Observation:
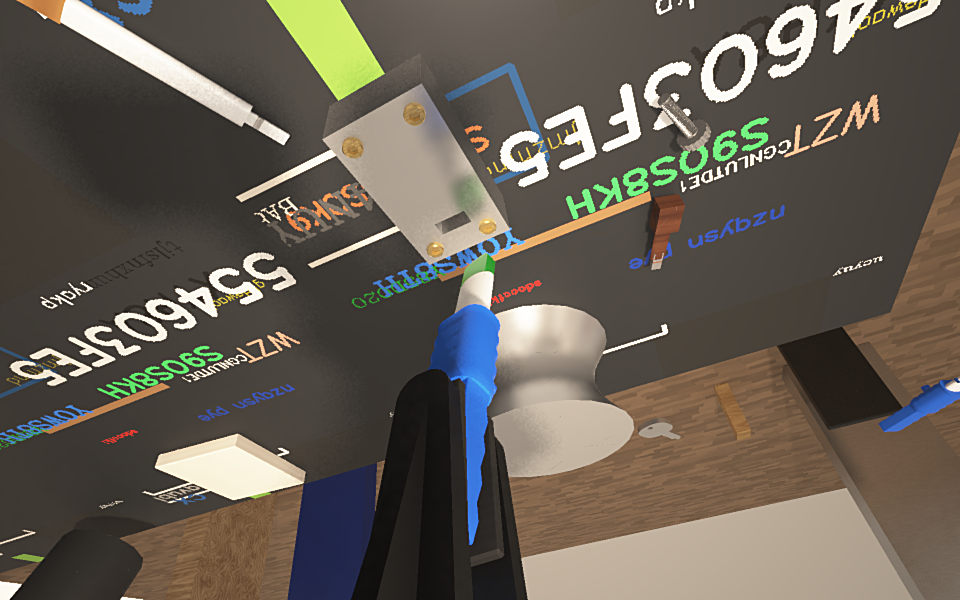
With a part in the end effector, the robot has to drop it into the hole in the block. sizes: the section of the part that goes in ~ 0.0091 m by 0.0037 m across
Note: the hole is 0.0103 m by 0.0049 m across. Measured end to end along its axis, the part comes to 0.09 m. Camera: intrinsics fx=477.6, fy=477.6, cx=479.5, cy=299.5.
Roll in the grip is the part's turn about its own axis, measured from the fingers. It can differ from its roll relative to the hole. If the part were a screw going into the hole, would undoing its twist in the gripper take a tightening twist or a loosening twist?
It would take a tightening twist of 13.4 degrees.

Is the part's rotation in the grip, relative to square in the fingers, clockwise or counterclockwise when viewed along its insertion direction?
Counterclockwise

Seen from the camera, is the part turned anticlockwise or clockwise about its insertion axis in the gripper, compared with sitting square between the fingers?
Anticlockwise

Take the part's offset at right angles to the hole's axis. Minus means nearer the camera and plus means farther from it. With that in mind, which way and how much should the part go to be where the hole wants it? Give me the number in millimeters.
-7 mm

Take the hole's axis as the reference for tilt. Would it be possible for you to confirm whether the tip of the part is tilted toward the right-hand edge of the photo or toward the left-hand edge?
It is tilted toward the right-hand edge.

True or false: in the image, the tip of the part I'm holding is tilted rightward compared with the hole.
True

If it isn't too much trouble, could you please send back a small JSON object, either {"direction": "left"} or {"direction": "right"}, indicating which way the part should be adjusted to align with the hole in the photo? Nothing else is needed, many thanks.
{"direction": "left"}

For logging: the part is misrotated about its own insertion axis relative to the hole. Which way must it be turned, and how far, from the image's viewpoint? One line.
clockwise 14.1 degrees

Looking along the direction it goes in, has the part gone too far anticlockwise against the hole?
Yes

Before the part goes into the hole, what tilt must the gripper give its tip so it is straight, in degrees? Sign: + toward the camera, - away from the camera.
+16.7°

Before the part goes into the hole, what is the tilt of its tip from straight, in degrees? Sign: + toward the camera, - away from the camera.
-16.7°
